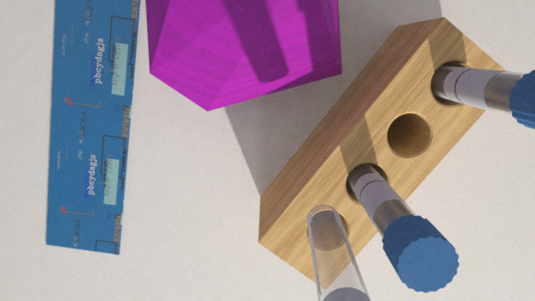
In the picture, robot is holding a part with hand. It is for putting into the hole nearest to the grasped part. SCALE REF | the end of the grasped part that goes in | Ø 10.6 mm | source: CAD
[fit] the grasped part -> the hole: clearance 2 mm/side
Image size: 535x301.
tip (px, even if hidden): (323, 219)
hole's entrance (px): (327, 230)
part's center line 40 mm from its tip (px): (340, 286)
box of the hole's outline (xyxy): [306, 210, 348, 249]
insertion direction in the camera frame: [0.00, -0.23, 0.97]
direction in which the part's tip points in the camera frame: [0.04, -0.21, 0.98]
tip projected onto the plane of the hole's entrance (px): (318, 204)
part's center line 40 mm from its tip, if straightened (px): (346, 290)
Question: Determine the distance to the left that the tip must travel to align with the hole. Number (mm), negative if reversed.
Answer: -0.2
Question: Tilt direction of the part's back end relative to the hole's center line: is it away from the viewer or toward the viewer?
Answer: toward
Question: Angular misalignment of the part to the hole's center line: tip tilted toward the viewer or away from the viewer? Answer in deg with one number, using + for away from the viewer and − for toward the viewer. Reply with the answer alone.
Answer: 2
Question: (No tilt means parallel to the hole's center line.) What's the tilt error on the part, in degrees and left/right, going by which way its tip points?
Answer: 2° right
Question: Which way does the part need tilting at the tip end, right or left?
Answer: Left
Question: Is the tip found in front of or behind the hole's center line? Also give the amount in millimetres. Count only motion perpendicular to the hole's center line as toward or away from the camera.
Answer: in front, 10.1 mm
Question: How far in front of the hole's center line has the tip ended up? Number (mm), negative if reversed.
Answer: 10.1
